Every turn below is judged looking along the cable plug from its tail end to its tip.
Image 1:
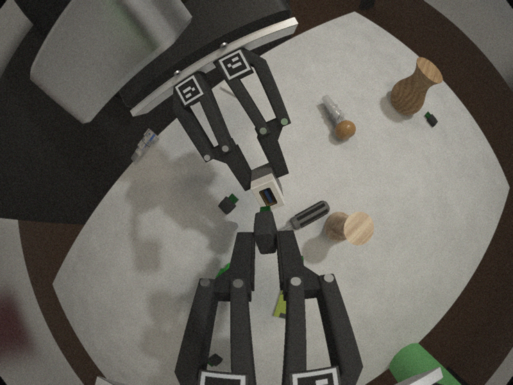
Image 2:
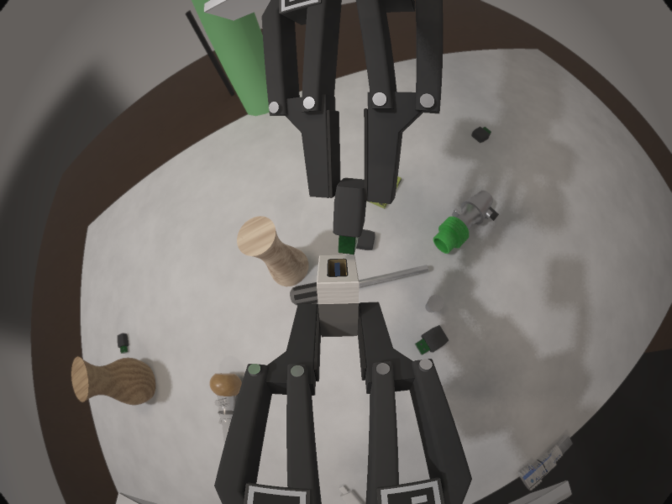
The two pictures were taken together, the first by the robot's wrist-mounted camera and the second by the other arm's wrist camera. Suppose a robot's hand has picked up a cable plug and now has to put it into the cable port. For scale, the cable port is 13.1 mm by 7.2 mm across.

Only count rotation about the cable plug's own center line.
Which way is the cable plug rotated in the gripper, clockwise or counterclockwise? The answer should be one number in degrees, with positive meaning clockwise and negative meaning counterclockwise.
-11

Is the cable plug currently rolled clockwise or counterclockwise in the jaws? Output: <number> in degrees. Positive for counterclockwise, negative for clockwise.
11
